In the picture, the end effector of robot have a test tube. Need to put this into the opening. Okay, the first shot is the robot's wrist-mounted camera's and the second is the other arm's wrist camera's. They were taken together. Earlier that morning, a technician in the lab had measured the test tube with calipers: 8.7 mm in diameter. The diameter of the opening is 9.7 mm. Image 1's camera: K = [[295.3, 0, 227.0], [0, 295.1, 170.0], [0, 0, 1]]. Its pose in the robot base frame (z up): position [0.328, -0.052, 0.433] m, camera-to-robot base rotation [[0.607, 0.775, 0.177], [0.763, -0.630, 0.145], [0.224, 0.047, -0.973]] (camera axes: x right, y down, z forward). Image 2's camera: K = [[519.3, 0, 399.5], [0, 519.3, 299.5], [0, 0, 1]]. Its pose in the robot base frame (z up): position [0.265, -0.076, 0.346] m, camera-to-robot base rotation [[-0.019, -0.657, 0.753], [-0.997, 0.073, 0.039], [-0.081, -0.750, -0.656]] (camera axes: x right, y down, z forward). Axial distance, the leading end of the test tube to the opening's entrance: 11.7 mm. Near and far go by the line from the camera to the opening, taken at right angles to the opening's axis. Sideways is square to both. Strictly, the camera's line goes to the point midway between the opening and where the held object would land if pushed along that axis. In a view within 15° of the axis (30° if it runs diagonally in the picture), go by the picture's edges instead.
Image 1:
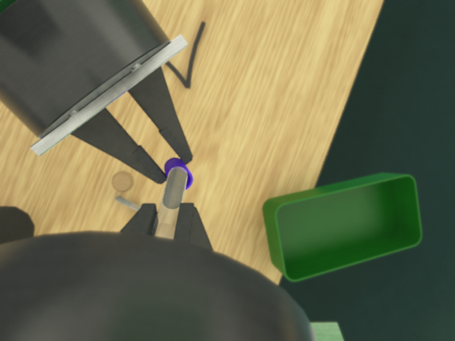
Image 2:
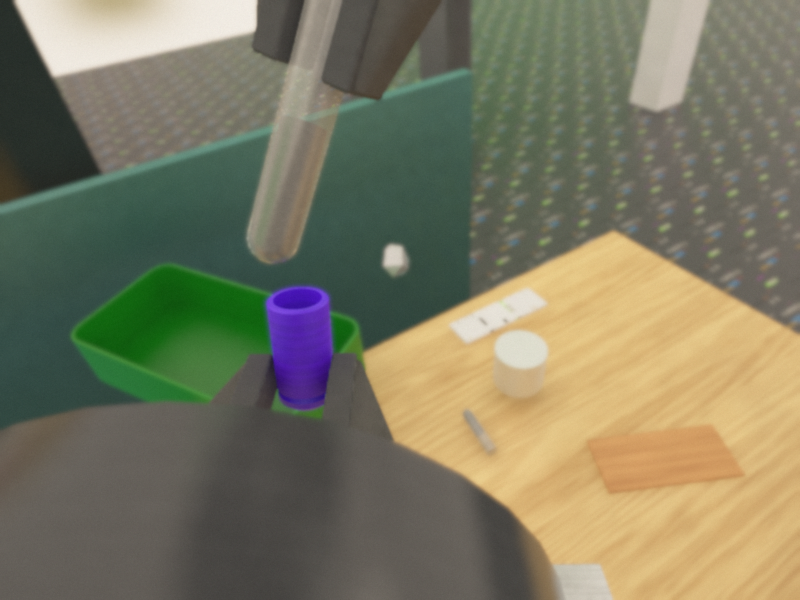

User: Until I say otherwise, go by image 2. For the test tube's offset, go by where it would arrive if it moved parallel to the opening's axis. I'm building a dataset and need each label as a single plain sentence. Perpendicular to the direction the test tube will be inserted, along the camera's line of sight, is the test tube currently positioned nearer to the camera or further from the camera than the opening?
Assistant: It is positioned nearer to the camera.
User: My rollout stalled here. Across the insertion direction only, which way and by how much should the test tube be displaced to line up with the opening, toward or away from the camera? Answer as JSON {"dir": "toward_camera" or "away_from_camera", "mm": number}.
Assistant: {"dir": "away_from_camera", "mm": 8}
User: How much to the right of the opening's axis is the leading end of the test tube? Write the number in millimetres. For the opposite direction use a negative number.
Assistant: -5
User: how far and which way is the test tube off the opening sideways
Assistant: 5 mm left
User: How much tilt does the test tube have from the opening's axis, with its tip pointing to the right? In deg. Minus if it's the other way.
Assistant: -19.7
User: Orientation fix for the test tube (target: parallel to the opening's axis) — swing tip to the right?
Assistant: yes
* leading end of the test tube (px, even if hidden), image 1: [178, 171]
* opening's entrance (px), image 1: [181, 180]
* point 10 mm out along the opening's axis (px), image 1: [185, 187]
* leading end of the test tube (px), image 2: [267, 260]
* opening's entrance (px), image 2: [297, 298]
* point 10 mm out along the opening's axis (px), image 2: [292, 251]
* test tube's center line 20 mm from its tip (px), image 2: [297, 149]
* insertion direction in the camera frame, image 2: [0.00, 0.90, 0.43]
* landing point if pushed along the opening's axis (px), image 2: [274, 319]
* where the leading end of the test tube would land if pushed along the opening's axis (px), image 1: [175, 164]
